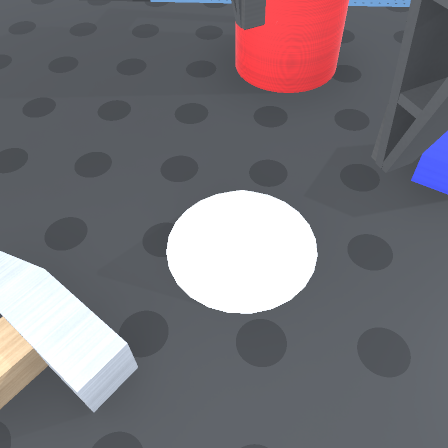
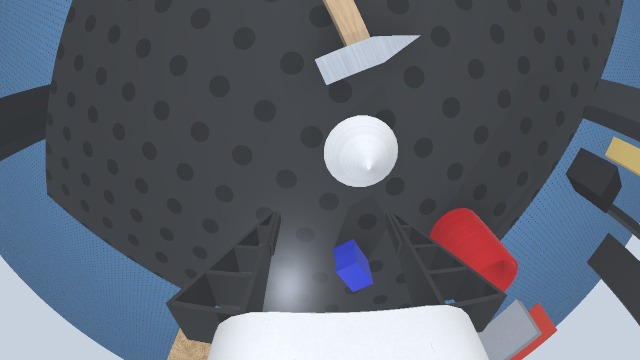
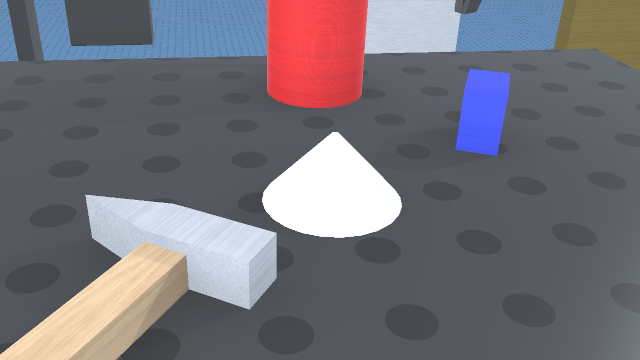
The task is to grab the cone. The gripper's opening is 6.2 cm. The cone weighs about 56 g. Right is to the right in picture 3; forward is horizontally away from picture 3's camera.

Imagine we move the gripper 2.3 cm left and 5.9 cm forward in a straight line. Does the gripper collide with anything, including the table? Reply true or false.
false
